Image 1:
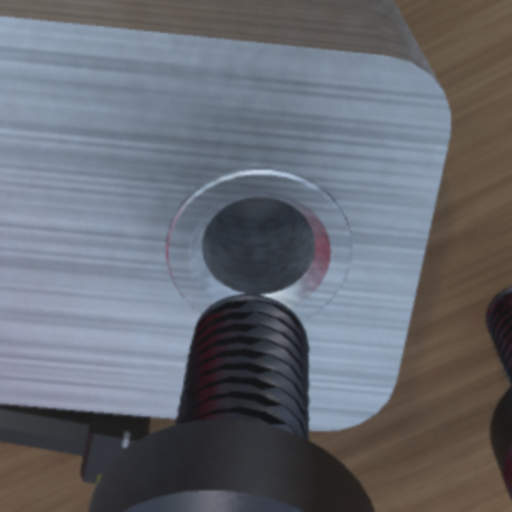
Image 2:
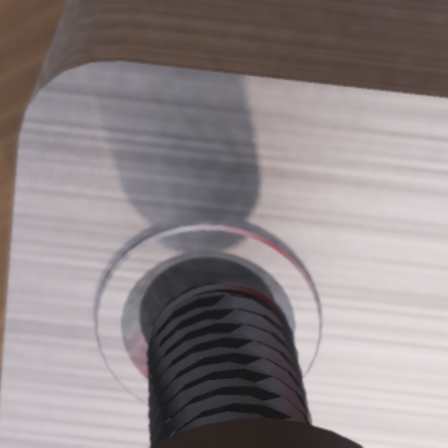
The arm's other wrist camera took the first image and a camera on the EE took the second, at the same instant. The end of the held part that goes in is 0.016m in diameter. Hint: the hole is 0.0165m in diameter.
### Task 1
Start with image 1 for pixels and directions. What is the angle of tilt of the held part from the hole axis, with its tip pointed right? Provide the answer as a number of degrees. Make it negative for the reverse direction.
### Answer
5

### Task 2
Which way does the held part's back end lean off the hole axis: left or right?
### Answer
left

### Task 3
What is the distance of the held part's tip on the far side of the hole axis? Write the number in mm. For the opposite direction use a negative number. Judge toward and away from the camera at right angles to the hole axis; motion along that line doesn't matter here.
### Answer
6.0

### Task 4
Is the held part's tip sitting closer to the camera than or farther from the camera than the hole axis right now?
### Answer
farther

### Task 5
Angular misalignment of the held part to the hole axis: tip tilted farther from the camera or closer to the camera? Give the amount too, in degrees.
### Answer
0°

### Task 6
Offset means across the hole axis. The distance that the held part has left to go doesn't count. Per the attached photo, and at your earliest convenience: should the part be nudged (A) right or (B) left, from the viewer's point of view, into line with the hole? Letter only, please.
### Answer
A

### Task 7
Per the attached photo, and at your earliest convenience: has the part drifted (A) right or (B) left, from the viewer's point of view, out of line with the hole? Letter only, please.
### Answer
B

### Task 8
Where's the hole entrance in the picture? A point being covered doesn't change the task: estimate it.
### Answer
[259, 254]

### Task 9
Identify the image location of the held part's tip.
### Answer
[250, 340]

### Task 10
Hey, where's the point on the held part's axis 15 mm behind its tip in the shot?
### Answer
[243, 417]

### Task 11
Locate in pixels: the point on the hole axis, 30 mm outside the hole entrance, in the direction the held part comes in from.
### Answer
[270, 397]

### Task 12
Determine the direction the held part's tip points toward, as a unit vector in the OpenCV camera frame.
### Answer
[0.09, -0.37, 0.93]

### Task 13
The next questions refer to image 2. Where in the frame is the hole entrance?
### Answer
[208, 327]

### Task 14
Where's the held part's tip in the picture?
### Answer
[220, 341]

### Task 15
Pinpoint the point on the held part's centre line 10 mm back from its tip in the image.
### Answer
[227, 400]

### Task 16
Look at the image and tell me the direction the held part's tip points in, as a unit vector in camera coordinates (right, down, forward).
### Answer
[-0.07, -0.31, 0.95]

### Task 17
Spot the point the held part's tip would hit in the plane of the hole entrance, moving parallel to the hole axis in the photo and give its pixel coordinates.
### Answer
[222, 282]

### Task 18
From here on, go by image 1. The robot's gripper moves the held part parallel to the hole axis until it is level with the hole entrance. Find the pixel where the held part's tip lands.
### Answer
[247, 290]

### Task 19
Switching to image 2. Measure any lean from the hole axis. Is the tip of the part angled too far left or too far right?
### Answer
Too far left

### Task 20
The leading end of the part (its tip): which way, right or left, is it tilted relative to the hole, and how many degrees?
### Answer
Left, 5°
